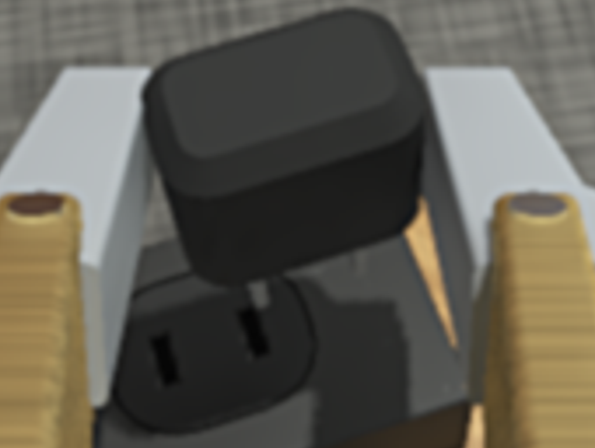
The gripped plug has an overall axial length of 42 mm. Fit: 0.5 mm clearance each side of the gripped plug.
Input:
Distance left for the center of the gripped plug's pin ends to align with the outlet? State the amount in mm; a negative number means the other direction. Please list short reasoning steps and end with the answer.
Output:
Tip at (305, 269), outlet at (209, 344)
Gap along the axis ≈ 20.1 mm
Pushed straight in, it lands at (310, 336)
Its miss has a component of 101.7 px right
Scale that way ≈ 7.32 px/mm
Offset = 101.7 / 7.32 = 13.9 mm
=> 13.9
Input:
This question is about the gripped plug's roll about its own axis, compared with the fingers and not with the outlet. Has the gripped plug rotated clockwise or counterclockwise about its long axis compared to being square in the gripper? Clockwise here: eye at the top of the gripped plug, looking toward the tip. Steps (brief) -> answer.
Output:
Across its tip, its midline runs from (250, 287) to (359, 252)
Square in the fingers, that would run from (248, 271) to (362, 268)
So it's rolled about 17° counterclockwise
=> counterclockwise
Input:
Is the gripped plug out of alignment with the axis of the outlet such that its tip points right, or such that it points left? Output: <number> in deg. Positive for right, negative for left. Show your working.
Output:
Tip at (305, 269)
30 mm back along its center line: (287, 146)
If it were straight, that would be at (294, 140)
The difference has a component of 7.7 px left
At about 9.54 px/mm, that's 7.7 / 9.54 = 0.8 mm
Its top leans asin(0.8 / 30) = 2° that way, so its tip points right
=> 2
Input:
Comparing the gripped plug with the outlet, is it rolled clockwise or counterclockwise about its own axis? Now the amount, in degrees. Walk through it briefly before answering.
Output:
Across its tip, its midline runs from (250, 287) to (359, 252)
Matched to the outlet, that would run from (250, 287) to (359, 252)
So it's rolled about 0°
=> 0°
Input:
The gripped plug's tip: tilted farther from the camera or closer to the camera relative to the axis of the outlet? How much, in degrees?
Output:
1° farther
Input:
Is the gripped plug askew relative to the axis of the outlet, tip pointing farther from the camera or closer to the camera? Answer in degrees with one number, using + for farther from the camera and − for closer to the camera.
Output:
1
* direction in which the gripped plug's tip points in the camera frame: [0.07, 0.52, 0.85]
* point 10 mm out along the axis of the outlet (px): (201, 313)
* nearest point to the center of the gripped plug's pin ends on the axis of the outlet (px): (192, 278)
